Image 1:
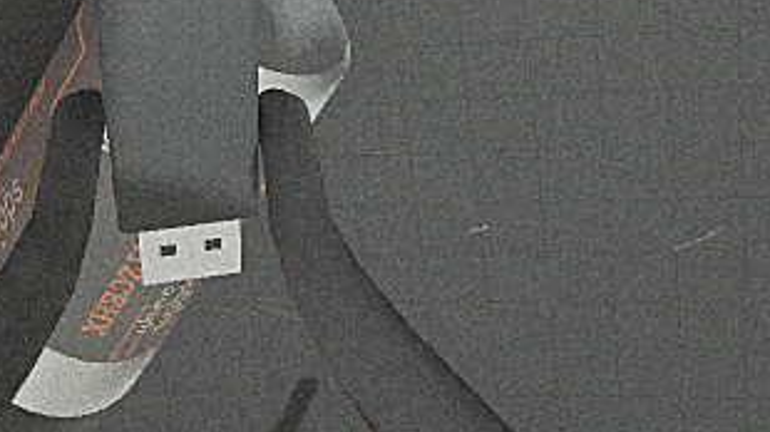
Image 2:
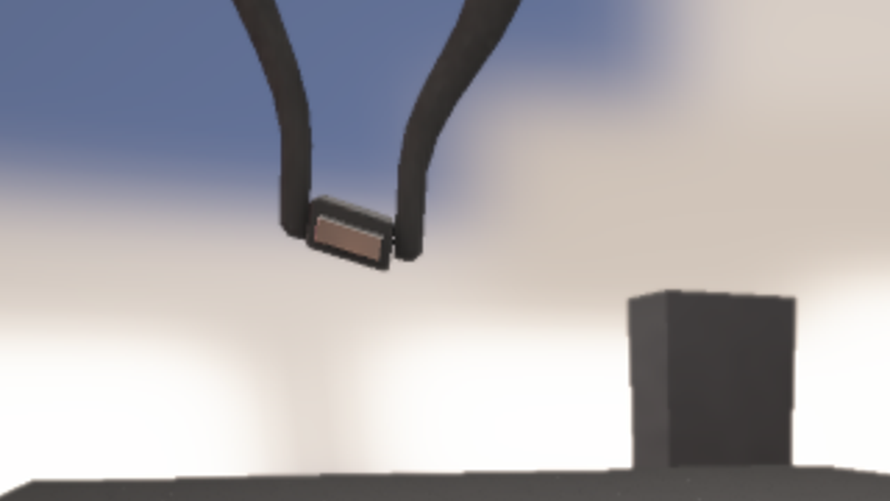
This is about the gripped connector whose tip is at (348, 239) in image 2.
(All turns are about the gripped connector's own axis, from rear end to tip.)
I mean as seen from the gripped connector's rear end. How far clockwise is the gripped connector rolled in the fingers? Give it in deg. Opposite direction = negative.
-6
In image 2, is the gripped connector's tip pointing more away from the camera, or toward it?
Toward
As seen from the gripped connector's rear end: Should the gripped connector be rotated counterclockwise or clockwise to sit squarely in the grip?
Clockwise
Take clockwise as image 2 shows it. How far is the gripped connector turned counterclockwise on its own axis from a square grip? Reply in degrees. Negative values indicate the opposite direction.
-6
